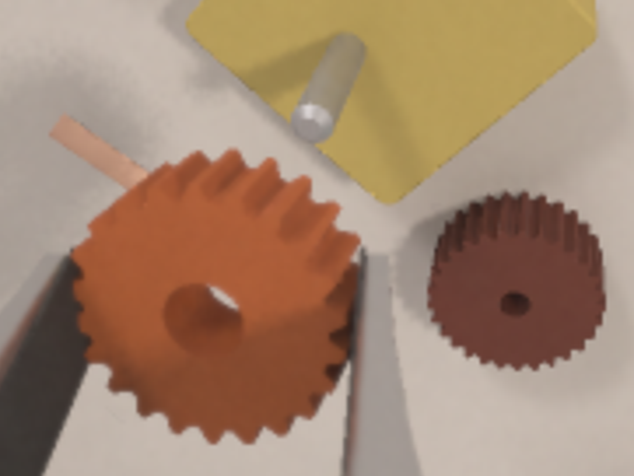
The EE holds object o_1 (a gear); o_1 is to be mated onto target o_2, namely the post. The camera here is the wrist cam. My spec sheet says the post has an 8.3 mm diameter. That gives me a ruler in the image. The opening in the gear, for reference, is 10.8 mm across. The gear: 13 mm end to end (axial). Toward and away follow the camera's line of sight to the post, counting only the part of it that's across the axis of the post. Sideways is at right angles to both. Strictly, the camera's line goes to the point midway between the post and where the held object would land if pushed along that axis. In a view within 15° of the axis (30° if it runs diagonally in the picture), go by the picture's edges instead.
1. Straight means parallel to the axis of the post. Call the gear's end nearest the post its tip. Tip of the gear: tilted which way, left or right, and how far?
7° to the right

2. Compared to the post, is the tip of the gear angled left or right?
Right.

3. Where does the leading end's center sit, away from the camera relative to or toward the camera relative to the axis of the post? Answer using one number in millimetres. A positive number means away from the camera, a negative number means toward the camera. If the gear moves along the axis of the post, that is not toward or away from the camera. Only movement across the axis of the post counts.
-3.2

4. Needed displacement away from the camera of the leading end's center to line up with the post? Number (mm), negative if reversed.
3.2

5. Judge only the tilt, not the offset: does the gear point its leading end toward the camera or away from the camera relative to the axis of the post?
Away

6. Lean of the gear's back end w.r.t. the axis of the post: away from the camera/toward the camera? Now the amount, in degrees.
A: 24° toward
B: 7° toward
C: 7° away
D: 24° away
B
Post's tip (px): (309, 128)
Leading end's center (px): (240, 275)
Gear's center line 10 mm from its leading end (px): (212, 310)
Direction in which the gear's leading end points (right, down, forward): [0.19, -0.36, 0.91]
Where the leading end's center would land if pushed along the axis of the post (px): (318, 116)
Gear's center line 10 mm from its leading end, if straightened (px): (218, 322)
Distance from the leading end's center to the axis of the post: 3.2 mm
